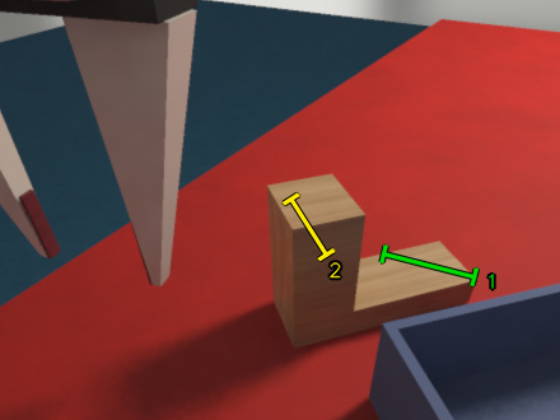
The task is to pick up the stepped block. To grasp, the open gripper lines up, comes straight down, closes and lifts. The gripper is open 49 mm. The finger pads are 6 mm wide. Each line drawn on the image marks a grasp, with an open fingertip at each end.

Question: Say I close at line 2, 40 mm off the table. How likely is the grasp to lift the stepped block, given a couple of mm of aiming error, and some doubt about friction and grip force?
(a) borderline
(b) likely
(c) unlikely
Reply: c
